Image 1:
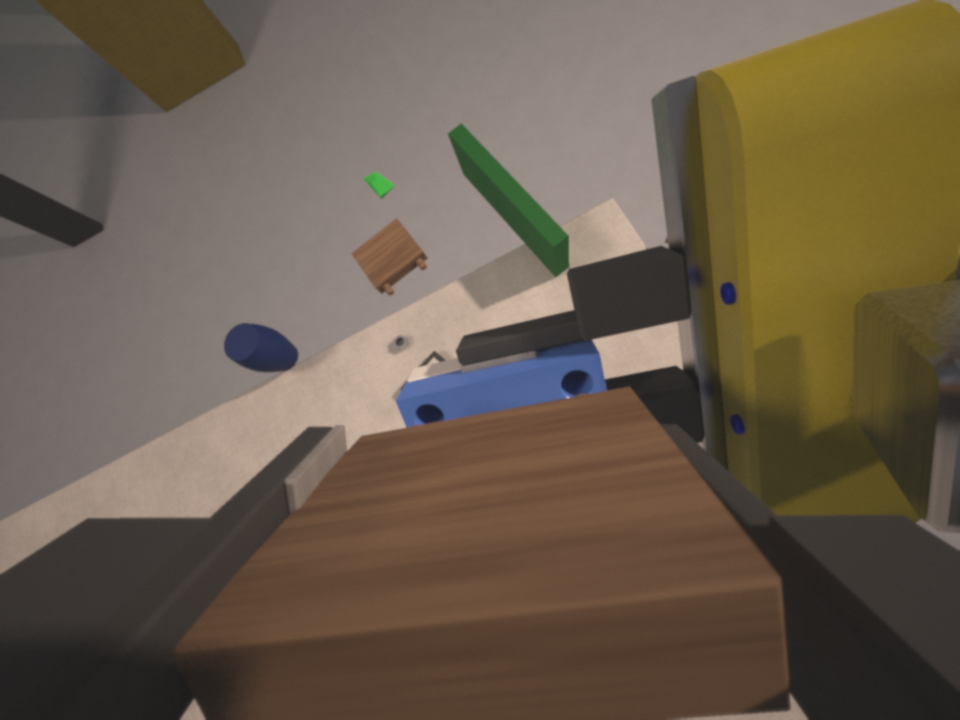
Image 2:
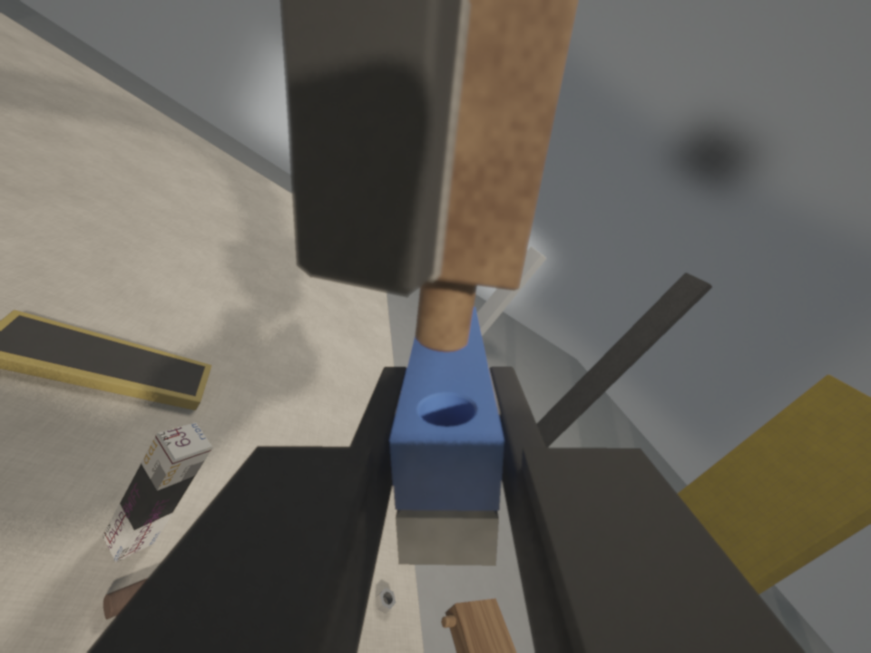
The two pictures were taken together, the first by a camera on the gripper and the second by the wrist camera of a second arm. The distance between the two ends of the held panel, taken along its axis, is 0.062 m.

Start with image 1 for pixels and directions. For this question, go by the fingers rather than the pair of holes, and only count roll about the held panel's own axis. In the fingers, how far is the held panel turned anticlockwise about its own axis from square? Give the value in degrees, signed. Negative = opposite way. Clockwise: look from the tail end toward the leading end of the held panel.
12
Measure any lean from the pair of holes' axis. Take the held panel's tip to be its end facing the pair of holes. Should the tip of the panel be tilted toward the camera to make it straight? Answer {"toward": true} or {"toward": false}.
{"toward": true}
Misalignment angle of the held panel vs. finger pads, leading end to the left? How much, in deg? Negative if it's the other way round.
-5
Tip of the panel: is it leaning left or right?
Right.
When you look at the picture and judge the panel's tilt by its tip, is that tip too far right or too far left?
The tip is too far right.
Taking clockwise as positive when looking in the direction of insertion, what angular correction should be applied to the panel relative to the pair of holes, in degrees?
-2°
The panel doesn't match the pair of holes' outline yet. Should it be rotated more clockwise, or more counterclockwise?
It should be rotated more counterclockwise.
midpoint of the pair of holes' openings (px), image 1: (500,402)
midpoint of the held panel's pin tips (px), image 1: (499,422)
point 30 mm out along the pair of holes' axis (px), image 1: (497,473)
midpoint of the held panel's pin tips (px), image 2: (447,299)
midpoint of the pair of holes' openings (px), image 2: (447,349)
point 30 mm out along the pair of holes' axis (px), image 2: (447,188)
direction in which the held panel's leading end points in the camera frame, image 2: [-0.13, 0.93, 0.35]
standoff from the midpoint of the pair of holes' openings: 10 mm
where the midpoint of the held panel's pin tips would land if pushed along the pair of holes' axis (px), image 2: (447,349)
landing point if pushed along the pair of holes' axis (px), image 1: (500,402)
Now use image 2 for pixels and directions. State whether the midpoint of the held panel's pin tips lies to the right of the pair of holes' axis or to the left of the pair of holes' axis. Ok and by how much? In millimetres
0 mm
